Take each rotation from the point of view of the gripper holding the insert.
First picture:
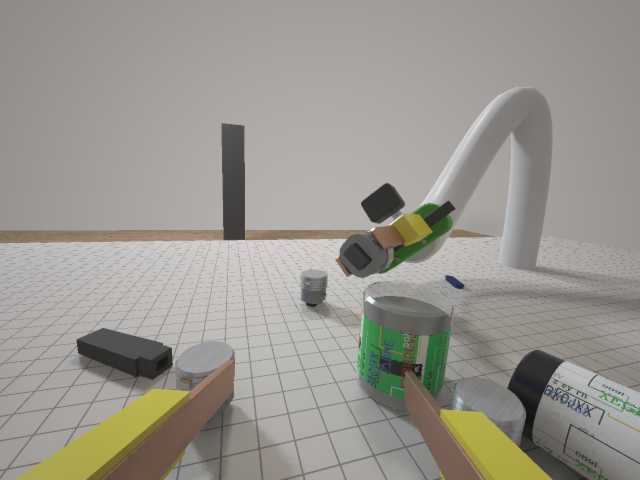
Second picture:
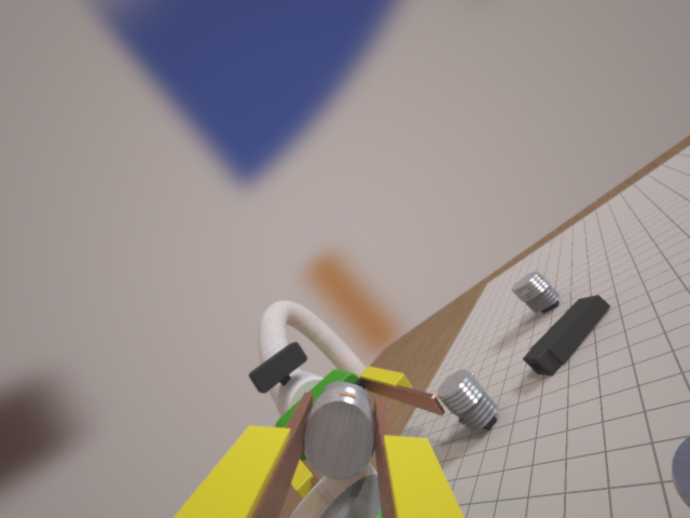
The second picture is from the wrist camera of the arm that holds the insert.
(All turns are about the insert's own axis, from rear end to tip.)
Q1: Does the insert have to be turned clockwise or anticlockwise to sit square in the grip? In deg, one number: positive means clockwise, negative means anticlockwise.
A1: -10
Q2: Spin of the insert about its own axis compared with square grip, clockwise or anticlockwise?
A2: Clockwise
